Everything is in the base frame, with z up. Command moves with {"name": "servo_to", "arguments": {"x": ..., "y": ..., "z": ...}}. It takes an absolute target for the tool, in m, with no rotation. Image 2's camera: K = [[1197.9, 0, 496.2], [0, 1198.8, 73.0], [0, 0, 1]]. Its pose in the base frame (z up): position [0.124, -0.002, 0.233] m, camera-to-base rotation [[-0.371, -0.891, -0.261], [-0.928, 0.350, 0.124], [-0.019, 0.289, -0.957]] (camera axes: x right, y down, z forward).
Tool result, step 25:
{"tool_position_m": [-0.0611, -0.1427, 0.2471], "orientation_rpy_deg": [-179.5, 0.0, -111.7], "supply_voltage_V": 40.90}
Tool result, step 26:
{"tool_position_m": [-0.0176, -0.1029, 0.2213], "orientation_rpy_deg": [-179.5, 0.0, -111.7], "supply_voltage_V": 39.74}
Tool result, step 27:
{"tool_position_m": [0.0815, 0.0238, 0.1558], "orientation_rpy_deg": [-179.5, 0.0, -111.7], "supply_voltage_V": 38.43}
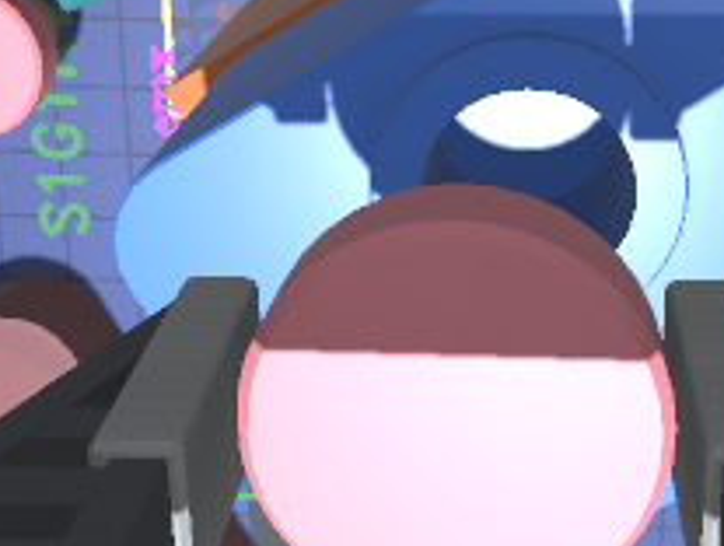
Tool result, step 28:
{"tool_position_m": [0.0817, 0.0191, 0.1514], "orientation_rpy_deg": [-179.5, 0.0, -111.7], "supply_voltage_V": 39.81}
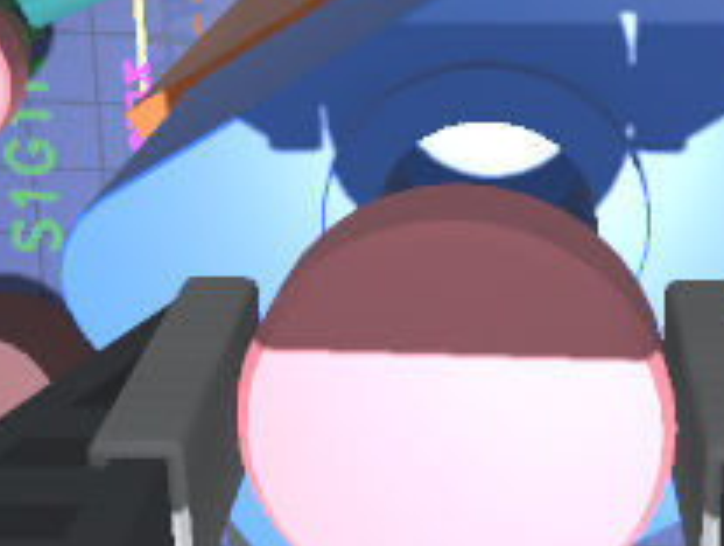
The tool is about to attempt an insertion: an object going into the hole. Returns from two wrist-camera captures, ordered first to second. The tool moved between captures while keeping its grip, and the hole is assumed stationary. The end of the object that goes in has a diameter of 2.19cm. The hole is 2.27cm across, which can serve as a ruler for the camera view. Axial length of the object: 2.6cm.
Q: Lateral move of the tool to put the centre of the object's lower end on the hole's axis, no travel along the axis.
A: {"name": "servo_to", "arguments": {"x": 0.0808, "y": 0.0190, "z": 0.1514}}
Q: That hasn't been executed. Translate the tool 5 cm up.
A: {"name": "servo_to", "arguments": {"x": 0.0817, "y": 0.0191, "z": 0.2014}}
